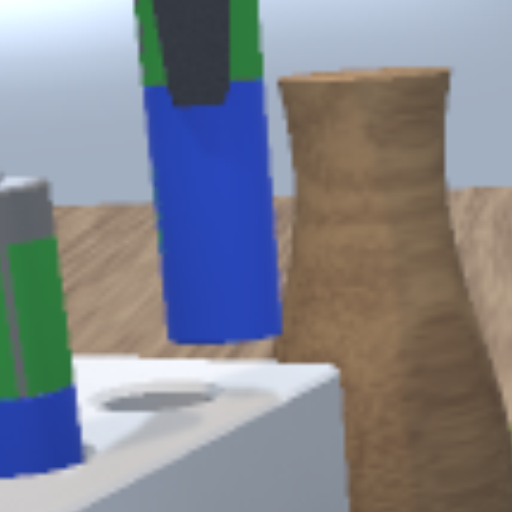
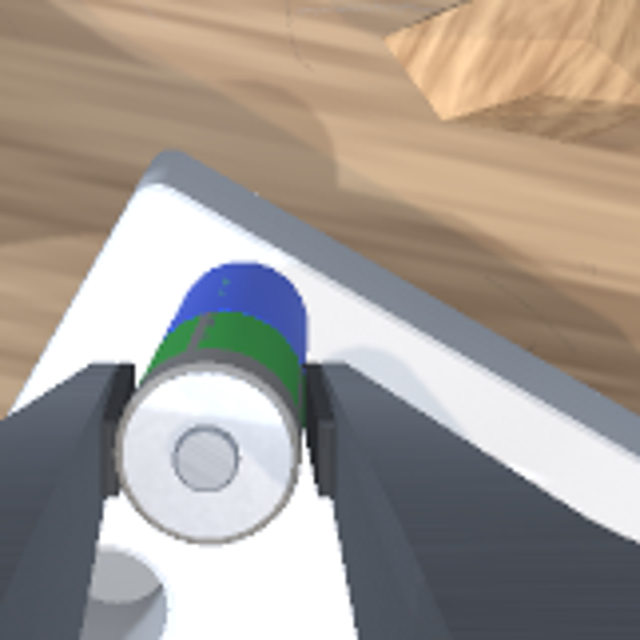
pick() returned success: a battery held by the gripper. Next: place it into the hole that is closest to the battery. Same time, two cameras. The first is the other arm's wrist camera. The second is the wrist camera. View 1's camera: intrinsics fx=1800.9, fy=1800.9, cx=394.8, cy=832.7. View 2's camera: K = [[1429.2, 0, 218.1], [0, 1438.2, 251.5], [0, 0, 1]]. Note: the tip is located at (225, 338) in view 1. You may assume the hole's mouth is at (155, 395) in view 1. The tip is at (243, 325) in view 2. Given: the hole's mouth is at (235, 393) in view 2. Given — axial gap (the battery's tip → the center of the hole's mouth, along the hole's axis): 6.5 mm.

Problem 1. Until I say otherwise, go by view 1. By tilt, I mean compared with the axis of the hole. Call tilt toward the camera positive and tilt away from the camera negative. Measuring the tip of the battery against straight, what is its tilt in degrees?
+4°
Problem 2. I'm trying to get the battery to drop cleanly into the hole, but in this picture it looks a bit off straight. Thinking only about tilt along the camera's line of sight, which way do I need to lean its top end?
Toward the camera
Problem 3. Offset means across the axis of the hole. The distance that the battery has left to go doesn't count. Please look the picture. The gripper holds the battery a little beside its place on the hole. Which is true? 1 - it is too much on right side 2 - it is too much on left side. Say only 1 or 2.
1
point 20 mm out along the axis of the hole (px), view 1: (137, 228)
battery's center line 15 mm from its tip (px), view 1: (214, 210)
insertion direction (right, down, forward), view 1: [0.05, 0.90, 0.44]
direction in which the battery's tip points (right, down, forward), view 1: [0.06, 0.93, 0.37]
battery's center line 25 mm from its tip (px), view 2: (228, 378)
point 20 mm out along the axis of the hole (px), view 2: (237, 442)
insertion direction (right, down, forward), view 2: [0.00, -0.15, 0.99]
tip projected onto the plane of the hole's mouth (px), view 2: (242, 313)
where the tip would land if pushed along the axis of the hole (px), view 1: (230, 390)
